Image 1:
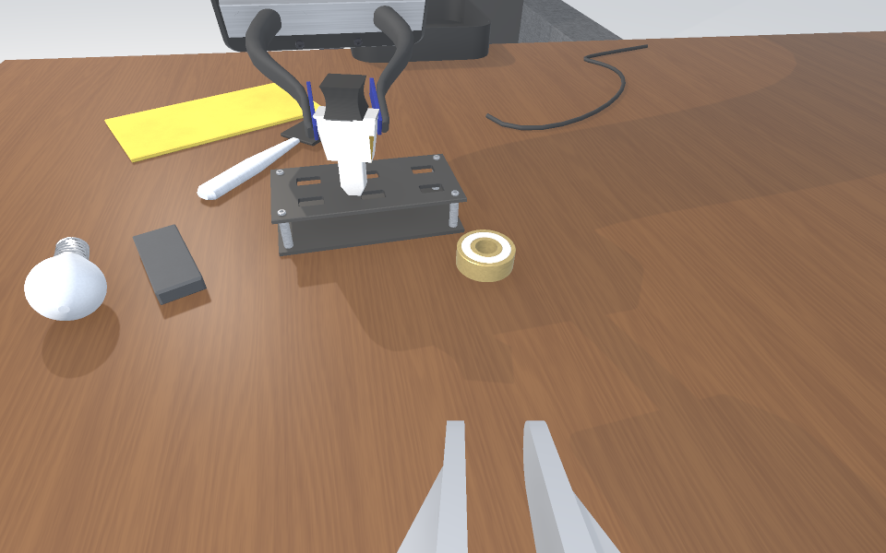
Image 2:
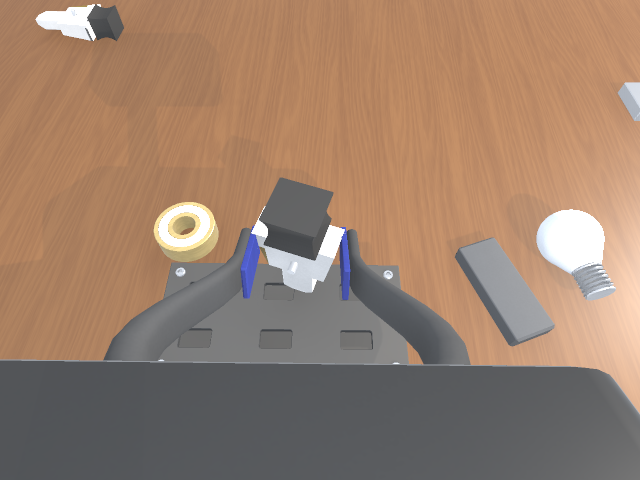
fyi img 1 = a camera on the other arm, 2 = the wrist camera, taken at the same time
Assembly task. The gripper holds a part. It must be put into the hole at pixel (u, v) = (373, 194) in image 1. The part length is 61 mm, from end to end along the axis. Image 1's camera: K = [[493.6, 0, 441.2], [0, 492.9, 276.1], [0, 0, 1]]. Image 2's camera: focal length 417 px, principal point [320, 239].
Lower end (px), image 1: [355, 193]
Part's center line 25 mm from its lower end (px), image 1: [350, 151]
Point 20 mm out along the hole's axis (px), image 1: [370, 162]
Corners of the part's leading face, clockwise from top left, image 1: [349, 190], [362, 191], [360, 195], [347, 195]
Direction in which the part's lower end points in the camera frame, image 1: [-0.02, 0.76, 0.65]
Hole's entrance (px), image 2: [278, 291]
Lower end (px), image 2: [301, 286]
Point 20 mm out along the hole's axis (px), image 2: [275, 269]
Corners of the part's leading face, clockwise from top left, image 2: [295, 279], [310, 284], [307, 292], [291, 287]
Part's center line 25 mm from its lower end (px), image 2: [299, 259]
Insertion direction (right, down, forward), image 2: [-0.01, 0.54, 0.84]
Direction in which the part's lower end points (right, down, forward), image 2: [-0.02, 0.52, 0.86]
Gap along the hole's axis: 2.8 mm
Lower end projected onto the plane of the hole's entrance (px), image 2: [301, 288]
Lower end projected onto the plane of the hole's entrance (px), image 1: [355, 197]
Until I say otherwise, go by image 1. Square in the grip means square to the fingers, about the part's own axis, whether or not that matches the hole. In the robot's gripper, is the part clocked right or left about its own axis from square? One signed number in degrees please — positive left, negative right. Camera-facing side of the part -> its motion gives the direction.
18
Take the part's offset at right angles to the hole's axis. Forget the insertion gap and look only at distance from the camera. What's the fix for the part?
Move it away from the camera.
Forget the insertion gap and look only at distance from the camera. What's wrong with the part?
Too close to the camera.
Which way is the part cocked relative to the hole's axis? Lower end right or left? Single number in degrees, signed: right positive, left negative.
1
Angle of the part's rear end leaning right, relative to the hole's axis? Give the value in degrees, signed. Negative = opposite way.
-1
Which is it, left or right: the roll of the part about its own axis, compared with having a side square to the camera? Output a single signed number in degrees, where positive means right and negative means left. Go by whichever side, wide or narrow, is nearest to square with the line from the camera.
-14
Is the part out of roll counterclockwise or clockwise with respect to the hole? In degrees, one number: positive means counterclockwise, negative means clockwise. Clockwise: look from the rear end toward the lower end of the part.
-18
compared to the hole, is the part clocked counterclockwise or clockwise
clockwise
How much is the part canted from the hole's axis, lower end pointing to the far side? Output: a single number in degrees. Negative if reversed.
-1
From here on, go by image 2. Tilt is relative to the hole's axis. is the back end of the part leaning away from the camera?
no
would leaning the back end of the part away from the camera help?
yes
